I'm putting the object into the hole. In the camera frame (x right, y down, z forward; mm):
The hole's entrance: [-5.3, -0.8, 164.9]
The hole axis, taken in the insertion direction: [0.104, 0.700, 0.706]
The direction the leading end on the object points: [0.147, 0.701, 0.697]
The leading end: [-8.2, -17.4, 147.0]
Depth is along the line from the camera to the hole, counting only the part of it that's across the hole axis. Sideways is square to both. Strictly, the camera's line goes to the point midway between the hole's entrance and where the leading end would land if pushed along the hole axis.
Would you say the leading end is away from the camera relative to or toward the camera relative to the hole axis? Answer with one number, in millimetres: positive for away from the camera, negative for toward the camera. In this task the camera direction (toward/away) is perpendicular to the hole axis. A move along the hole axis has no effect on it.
-0.8
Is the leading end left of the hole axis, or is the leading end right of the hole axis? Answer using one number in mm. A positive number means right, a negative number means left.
-0.4
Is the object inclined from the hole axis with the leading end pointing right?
Yes
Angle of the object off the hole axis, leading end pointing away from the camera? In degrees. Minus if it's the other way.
-1
